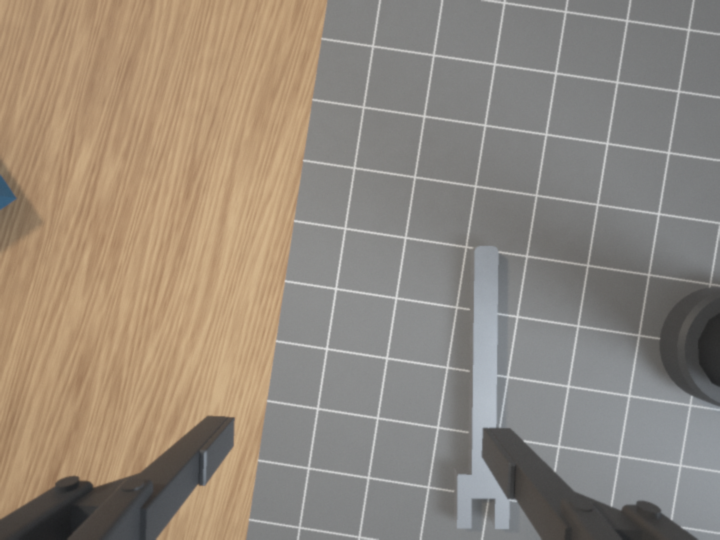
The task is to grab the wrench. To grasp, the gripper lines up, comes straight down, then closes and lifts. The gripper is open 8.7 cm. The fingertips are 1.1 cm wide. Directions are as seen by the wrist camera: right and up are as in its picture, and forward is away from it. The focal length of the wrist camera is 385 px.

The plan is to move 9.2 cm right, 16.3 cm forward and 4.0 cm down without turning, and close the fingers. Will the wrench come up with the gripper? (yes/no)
yes
